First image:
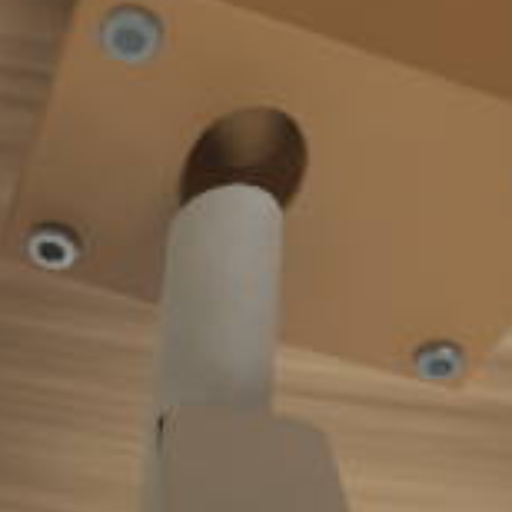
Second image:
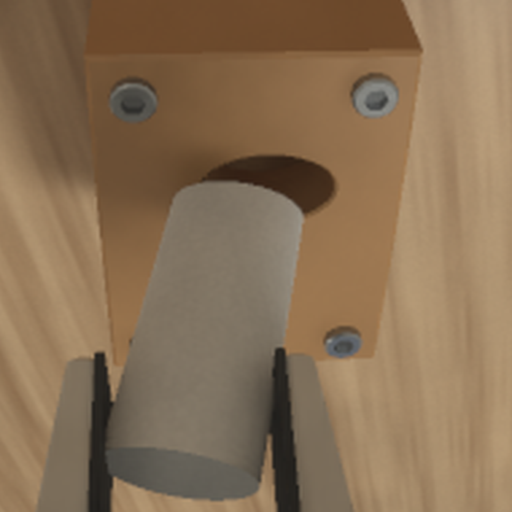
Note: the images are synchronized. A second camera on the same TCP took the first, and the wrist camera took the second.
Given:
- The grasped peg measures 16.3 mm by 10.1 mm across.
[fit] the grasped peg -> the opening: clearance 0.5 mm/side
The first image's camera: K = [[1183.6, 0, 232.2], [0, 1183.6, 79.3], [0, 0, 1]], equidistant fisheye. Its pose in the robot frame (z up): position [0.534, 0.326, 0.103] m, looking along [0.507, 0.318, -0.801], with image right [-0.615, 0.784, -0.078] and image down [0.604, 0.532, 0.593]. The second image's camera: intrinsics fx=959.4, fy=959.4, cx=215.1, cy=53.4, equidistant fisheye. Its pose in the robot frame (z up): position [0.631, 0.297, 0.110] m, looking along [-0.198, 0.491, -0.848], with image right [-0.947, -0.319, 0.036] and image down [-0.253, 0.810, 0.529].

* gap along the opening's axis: 4 mm
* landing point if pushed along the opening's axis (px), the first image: (227, 204)
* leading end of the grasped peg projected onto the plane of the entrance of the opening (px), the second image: (235, 191)
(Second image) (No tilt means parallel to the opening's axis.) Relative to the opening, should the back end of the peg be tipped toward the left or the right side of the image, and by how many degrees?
Toward the right side, 13 degrees
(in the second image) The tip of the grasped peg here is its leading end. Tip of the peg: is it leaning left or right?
Right.
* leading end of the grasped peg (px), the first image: (224, 231)
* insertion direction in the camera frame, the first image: [0.08, -0.59, 0.80]
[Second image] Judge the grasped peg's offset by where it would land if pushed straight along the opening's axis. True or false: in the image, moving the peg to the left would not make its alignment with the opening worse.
False
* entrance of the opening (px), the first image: (242, 175)
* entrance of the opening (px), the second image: (267, 190)
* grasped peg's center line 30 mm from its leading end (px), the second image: (191, 417)
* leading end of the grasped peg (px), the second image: (237, 211)
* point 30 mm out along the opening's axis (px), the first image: (214, 427)
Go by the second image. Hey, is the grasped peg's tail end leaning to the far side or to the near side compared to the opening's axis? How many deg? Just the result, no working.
far side, 4°
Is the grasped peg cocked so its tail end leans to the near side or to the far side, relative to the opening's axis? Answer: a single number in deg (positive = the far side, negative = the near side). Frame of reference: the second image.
4
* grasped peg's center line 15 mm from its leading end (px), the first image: (212, 371)
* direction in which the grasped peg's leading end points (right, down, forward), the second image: [0.17, -0.59, 0.79]
